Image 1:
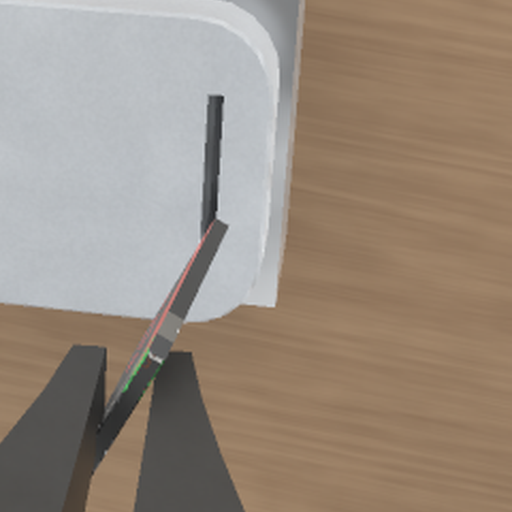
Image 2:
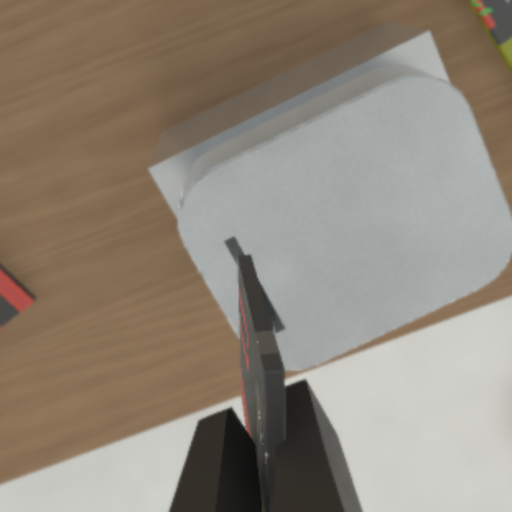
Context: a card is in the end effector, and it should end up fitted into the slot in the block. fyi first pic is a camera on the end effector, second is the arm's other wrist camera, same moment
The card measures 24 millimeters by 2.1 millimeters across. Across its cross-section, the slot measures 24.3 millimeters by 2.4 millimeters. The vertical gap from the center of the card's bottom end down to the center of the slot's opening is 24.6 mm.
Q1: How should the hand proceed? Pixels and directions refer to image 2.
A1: Tilt the card's back end 4° to the left and 7° further from the camera, pivoting on its leading end. Twist it 25° anticlockwise, as seen from its back end. Move the card 2.4 mm to the right and 7.7 mm further from the camera. Then guide it straight in.
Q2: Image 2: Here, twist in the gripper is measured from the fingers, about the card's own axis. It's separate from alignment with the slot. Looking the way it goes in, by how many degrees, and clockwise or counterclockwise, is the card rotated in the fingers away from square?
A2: It's rotated 25° clockwise away from square.
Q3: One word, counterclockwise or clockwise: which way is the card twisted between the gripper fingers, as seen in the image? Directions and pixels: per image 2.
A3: clockwise
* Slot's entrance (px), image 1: [211, 170]
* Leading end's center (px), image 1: [182, 286]
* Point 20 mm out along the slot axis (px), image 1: [193, 219]
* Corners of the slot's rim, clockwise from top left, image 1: [208, 94], [223, 95], [215, 243], [199, 242]
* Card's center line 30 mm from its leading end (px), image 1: [115, 419]
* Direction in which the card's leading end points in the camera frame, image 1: [0.23, -0.37, 0.90]
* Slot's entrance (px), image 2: [255, 286]
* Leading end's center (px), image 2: [246, 326]
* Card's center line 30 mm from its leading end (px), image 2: [273, 467]
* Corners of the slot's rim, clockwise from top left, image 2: [223, 241], [234, 235], [285, 328], [275, 333]
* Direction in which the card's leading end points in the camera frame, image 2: [-0.14, -0.13, 0.98]
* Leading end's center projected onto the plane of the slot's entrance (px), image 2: [240, 253]
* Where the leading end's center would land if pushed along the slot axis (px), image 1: [205, 218]
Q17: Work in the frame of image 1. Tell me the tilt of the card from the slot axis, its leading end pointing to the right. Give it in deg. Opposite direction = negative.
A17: 4
